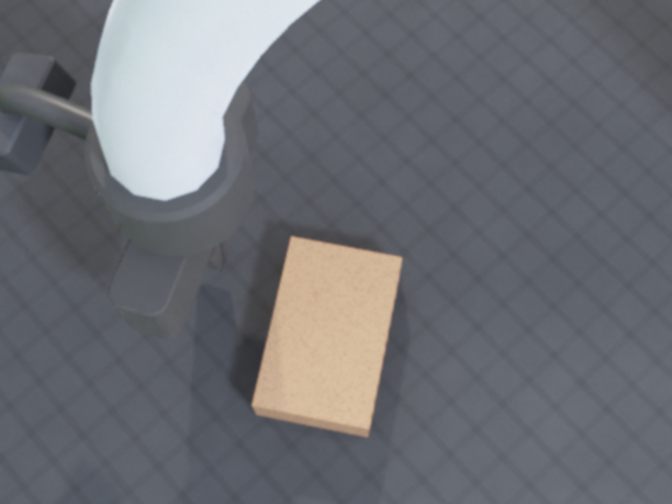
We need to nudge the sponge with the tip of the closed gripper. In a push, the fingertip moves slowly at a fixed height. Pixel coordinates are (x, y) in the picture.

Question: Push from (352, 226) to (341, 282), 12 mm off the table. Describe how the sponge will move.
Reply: It slides along with almost no turn.
